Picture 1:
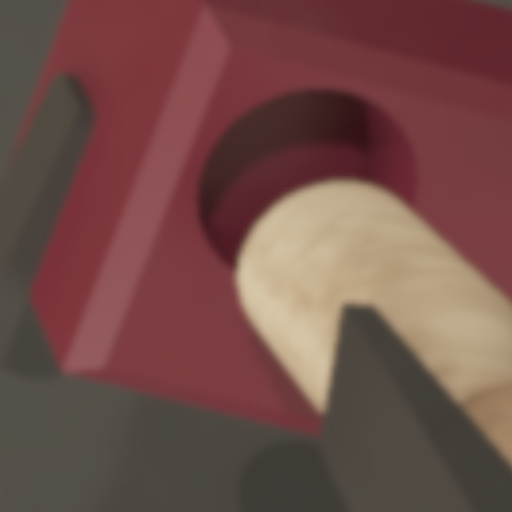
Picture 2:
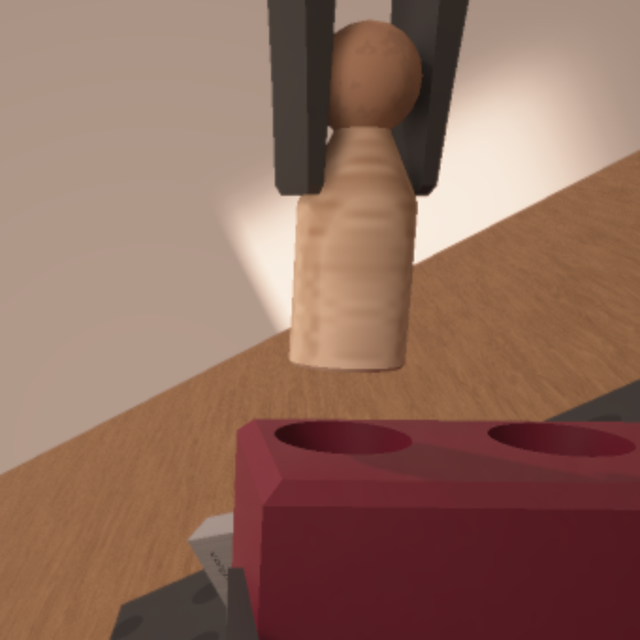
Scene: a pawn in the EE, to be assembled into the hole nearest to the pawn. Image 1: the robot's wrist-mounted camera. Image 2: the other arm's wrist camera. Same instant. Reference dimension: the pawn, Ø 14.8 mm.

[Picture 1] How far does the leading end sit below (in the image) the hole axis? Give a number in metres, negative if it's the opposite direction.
+0.0023

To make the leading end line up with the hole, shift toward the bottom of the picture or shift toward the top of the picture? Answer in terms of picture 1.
Up

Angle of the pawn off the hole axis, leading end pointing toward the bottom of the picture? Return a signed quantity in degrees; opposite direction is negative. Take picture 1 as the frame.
+1.8

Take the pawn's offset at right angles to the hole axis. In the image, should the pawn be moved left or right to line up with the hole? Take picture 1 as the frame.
Right

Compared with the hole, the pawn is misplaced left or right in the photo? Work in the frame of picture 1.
Left

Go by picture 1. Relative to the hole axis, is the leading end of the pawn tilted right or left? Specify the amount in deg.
Left, 0.9°

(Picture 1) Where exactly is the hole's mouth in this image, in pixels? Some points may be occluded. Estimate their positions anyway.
(307, 191)

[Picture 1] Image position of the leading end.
(330, 267)

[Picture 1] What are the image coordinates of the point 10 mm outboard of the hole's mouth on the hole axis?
(348, 240)

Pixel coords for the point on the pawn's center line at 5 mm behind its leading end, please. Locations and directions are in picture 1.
(353, 293)

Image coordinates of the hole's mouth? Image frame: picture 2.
(342, 436)

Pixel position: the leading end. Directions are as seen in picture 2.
(346, 364)

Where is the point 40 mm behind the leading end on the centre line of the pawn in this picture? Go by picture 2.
(368, 32)

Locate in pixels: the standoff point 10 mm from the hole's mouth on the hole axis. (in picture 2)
(347, 363)

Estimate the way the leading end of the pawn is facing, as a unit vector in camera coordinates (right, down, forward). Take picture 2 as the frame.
[-0.02, 0.97, 0.23]

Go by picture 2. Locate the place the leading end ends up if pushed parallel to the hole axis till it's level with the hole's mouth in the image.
(341, 441)

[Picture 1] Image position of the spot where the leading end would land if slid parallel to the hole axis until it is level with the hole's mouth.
(288, 215)
